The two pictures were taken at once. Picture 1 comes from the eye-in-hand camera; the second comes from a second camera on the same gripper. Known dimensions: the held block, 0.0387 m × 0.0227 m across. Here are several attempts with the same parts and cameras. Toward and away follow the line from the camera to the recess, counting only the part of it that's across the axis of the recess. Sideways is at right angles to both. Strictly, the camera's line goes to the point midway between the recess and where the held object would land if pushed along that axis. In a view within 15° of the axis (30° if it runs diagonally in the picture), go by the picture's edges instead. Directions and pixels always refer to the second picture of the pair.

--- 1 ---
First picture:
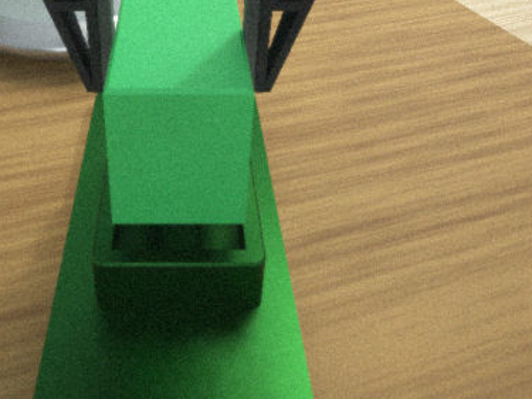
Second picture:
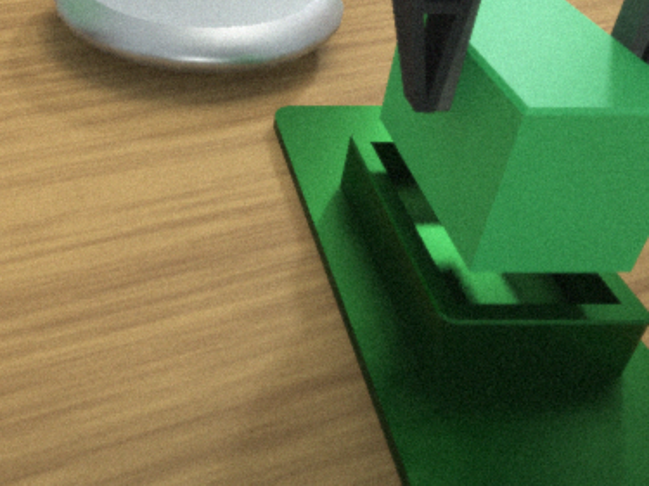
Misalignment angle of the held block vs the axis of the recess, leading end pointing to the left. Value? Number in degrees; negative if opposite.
0.0
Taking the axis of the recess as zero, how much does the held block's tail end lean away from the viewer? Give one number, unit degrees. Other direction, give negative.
0.0
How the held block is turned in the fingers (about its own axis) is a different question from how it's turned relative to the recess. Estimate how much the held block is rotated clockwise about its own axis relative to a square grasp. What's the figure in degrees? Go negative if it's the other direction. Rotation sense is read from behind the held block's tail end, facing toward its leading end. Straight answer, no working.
0.0
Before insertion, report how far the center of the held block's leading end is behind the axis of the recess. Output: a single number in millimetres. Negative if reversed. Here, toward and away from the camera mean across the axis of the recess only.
0.0

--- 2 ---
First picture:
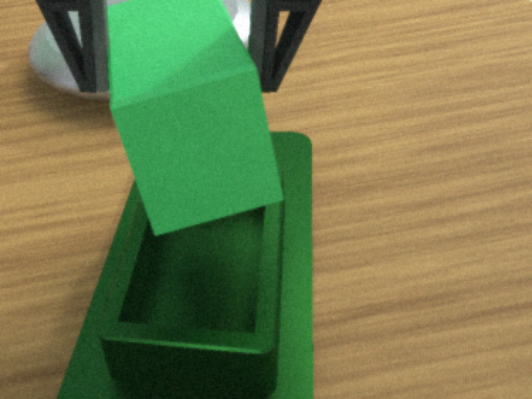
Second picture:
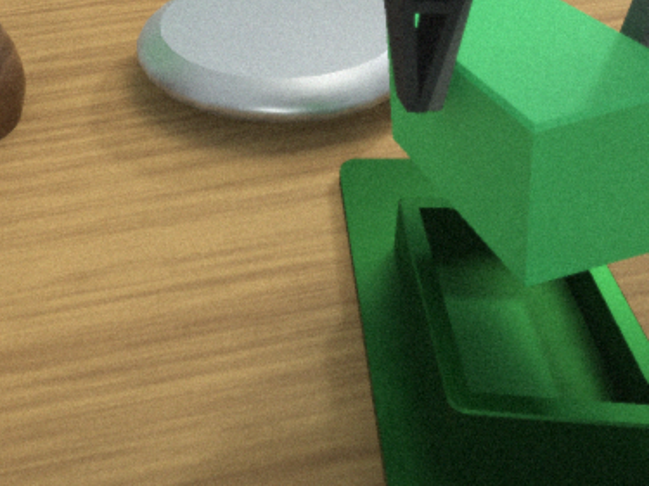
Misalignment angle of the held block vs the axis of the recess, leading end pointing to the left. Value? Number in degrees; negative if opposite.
-6.1
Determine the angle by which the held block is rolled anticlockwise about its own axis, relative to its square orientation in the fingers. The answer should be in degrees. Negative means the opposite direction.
7.5
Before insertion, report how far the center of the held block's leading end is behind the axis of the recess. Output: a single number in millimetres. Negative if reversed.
8.7
